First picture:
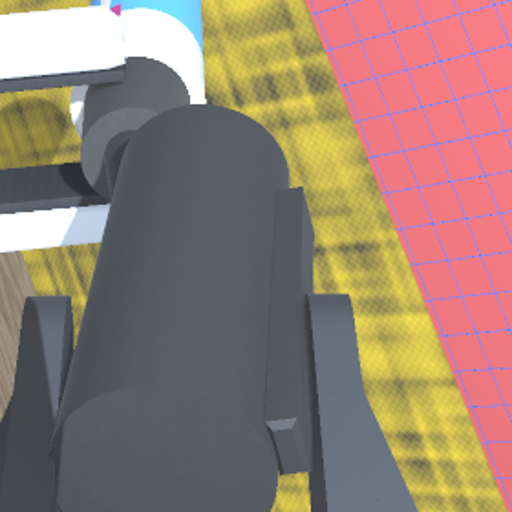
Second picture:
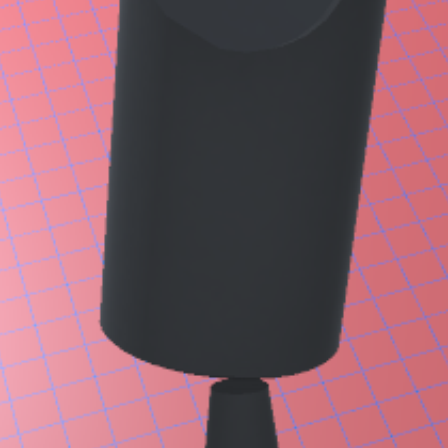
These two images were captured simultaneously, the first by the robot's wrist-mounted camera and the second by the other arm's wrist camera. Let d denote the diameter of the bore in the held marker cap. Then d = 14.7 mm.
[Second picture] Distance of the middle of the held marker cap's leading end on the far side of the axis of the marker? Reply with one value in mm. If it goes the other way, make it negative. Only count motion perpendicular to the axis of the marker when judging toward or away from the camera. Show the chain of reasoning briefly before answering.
The second picture: leading end at [221, 332], marker at [239, 385]
The first picture: leading end at [204, 176], marker at [129, 196]
Let g be the gap along the axis, d the offset away from the second picture's camera, and s the offset to the right in the second picture
s ≈ -1.2 mm
In the second picture it looks 4.0 mm out along the axis: 0.96 g + 0.28 d = 4.0
In the first picture it looks 7.6 mm across the axis (right is positive): 0.95 d + 0.3 s = 7.6
Solving: g = 1.7 mm, d = 8.4 mm
Answer: 8.4

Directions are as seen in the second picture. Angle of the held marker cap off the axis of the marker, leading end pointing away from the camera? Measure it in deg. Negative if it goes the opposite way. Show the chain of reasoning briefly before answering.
If it were straight, the held marker cap would be seen about 76° from end-on
It's seen about 69° from end-on
Its back end leans 76 - 69 = 7° towards the camera, so its leading end points away from the camera
Answer: 7

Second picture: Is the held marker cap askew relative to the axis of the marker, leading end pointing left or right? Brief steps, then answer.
Leading end at [221, 332]
10 mm back along its center line: [234, 204]
If it were straight, that would be at [215, 199]
The difference has a component of 18.4 px right
At about 13.96 px/mm, that's 18.4 / 13.96 = 1.3 mm
Its back end leans asin(1.3 / 10) = 7° that way, so its leading end points left
Answer: Left
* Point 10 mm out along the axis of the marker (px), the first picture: [126, 239]
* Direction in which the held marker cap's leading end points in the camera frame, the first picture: [0.08, -0.38, 0.92]
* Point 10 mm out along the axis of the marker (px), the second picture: [233, 243]
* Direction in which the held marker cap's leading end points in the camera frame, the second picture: [-0.15, 0.91, 0.38]
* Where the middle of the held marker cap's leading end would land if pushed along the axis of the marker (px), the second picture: [222, 354]
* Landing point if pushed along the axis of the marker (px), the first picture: [204, 170]

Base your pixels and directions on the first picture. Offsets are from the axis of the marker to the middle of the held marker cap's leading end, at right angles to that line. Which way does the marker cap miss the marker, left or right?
right
